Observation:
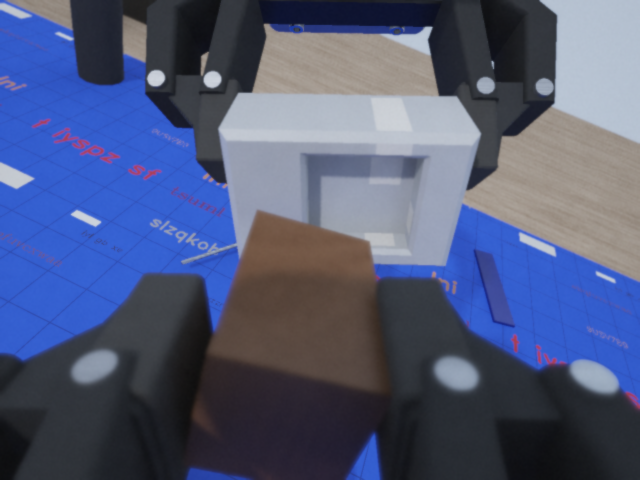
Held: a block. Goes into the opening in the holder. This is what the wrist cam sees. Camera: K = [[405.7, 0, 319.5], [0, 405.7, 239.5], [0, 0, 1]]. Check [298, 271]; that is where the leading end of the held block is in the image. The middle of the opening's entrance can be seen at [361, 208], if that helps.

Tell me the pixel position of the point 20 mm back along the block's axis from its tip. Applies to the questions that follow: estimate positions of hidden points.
[291, 339]

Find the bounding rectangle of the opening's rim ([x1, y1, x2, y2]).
[305, 157, 425, 252]

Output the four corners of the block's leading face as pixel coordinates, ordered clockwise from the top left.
[257, 209], [369, 240], [333, 324], [234, 299]

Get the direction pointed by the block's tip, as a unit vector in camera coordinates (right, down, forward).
[0.02, -0.50, 0.87]

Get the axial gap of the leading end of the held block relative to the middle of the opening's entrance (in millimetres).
22.5 mm

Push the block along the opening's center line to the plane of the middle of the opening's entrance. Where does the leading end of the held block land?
[305, 210]

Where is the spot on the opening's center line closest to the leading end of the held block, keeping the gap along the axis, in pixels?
[365, 270]

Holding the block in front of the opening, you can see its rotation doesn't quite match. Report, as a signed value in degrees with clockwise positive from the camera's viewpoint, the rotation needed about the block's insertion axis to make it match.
-17 degrees

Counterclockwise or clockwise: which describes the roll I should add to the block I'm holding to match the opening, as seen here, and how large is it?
Counterclockwise, 17°.

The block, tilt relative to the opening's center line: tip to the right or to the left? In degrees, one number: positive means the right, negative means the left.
-1

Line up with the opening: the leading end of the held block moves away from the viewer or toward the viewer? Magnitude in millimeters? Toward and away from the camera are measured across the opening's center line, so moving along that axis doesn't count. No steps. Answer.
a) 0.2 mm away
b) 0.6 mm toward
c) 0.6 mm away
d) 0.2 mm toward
b

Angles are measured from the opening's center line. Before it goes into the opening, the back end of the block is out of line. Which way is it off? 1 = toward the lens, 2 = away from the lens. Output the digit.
1

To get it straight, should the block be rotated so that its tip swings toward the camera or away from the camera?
Toward the camera

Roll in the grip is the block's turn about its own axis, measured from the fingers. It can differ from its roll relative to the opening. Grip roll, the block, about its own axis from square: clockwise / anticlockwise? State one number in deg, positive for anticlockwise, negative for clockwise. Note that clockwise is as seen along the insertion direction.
-17

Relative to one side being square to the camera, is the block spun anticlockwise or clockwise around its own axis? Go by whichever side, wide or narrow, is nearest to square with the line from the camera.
clockwise

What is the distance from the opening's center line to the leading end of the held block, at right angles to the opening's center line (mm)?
13.9 mm
